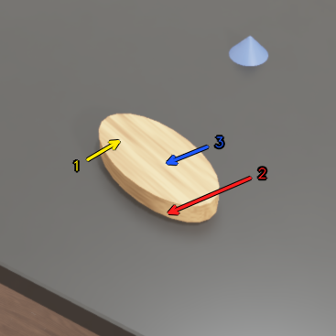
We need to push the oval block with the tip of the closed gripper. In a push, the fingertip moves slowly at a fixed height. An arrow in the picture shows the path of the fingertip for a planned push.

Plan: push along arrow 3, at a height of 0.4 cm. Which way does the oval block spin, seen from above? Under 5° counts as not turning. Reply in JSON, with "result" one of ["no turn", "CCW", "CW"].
{"result": "no turn"}
